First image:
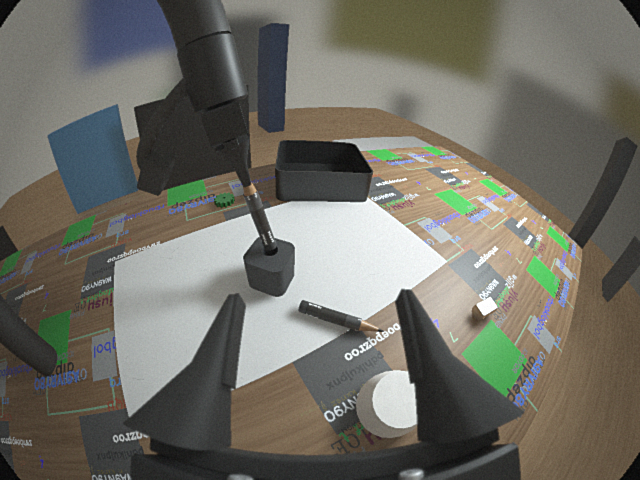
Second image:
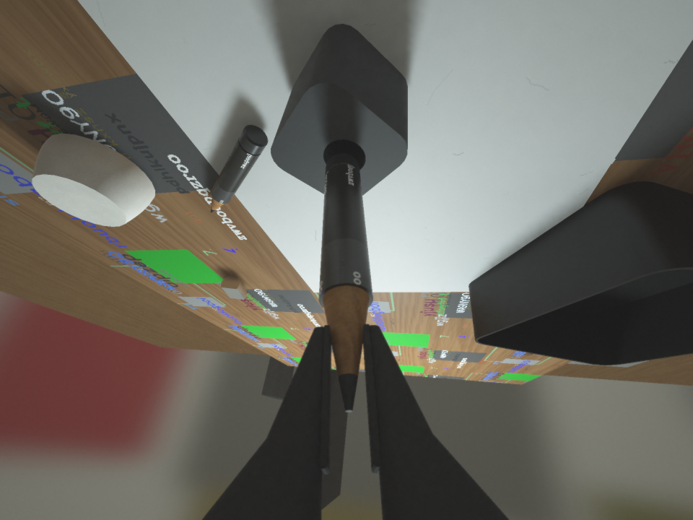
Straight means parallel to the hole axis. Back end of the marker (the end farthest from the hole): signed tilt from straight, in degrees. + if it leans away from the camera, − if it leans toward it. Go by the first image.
6°
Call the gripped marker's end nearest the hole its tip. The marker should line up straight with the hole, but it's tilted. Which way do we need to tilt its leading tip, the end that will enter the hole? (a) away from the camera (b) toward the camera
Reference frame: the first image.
a
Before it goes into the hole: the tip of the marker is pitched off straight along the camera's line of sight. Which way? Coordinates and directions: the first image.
Toward the lens
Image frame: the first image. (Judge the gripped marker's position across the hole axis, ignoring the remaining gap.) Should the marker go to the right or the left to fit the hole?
It should go to the left.
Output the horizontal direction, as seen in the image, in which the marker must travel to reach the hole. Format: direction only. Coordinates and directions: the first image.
left
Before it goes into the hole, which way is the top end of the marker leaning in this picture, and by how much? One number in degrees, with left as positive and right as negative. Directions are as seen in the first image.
14°
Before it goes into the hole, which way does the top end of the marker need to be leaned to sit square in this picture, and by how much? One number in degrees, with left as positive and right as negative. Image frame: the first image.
-14°
